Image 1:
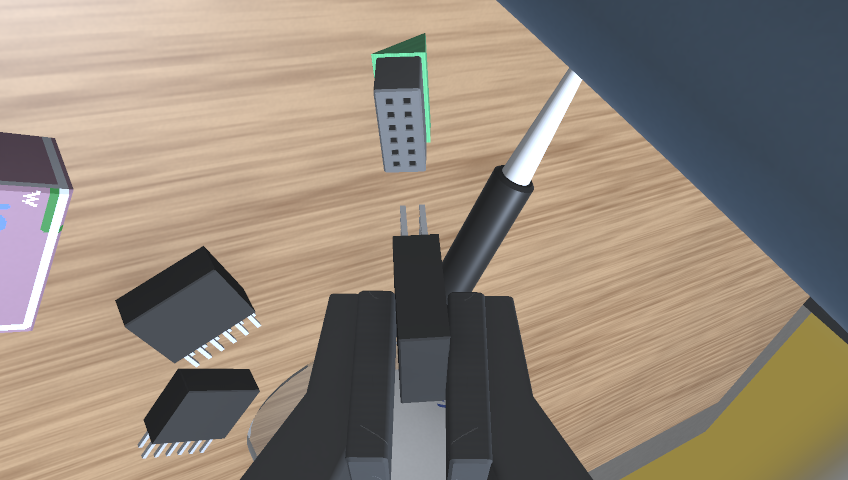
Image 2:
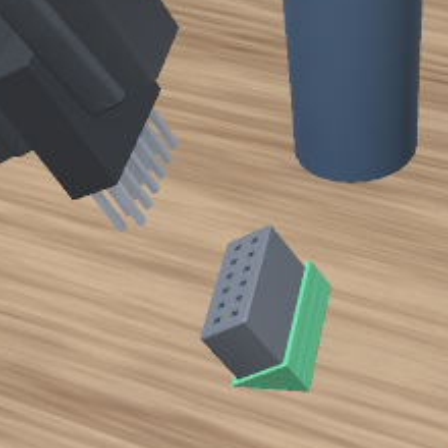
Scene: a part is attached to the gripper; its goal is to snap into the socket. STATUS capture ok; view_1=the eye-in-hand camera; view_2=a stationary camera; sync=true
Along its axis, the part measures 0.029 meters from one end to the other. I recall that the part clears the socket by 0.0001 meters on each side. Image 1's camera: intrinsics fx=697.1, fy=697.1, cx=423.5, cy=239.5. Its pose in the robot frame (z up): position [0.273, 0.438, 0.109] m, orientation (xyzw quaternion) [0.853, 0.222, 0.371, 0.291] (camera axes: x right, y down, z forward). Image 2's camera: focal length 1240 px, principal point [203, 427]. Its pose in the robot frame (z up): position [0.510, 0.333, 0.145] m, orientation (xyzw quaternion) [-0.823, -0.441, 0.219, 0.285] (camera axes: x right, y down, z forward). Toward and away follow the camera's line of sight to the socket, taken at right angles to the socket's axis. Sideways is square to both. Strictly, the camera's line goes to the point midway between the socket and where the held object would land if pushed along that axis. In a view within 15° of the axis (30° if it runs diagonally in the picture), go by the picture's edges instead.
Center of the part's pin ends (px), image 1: [412, 237]
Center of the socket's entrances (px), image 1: [401, 134]
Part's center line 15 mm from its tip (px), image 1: [417, 302]
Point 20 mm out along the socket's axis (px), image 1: [397, 207]
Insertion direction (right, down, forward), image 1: [0.01, -0.78, 0.62]
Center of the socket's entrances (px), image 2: [235, 279]
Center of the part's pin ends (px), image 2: [150, 186]
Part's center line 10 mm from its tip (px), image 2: [111, 134]
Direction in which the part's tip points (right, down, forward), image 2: [0.52, 0.63, 0.57]
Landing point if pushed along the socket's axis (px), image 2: [242, 293]
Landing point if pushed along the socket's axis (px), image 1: [415, 150]
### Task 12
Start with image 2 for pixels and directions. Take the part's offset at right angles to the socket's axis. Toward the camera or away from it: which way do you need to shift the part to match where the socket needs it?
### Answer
Away
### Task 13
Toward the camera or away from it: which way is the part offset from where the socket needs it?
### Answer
Toward
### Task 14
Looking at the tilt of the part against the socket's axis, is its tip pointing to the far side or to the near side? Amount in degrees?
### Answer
3 degrees to the far side
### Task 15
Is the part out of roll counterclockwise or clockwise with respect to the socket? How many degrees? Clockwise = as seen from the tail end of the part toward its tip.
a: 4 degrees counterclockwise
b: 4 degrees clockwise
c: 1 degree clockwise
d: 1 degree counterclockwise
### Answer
b
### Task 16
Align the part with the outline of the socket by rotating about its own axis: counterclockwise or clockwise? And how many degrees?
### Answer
4 degrees counterclockwise
